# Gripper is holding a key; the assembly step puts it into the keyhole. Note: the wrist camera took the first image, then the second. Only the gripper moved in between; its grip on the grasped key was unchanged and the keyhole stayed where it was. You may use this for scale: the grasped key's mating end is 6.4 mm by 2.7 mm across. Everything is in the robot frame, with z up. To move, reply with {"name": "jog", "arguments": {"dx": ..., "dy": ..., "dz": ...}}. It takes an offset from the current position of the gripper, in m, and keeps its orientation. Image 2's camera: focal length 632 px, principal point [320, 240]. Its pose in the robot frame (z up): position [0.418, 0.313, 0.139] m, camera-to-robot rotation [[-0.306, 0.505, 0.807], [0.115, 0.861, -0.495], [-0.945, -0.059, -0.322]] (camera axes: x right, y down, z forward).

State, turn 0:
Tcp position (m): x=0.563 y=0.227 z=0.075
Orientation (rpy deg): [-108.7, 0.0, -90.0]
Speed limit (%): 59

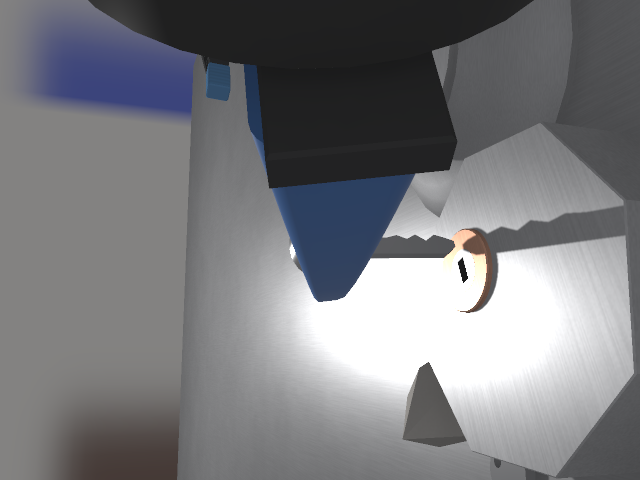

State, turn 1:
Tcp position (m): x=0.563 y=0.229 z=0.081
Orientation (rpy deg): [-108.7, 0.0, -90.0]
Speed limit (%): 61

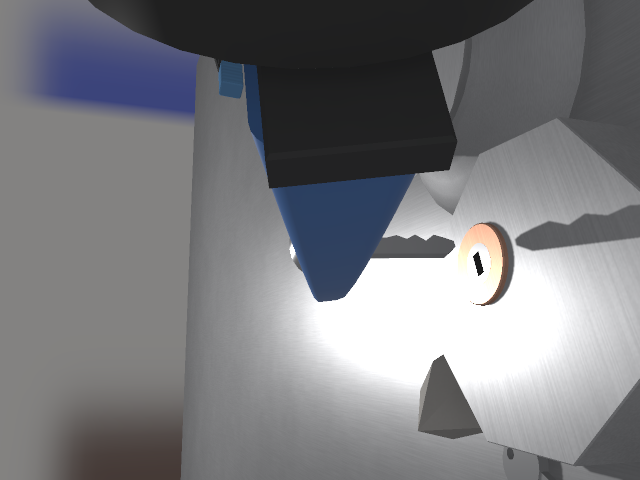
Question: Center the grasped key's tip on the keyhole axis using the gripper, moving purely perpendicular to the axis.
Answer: {"name": "jog", "arguments": {"dx": 0.001, "dy": 0.005, "dz": 0.000}}
